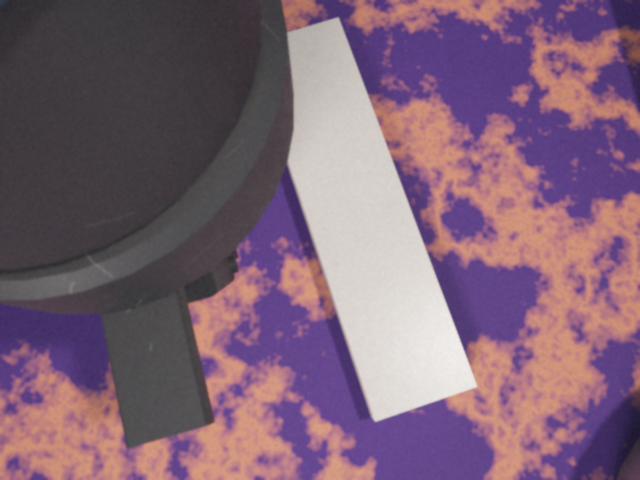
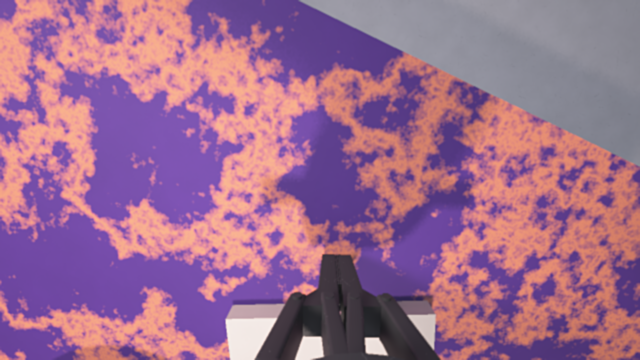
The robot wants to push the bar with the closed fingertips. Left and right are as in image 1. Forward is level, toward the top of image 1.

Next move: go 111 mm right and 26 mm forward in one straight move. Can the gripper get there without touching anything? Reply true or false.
false
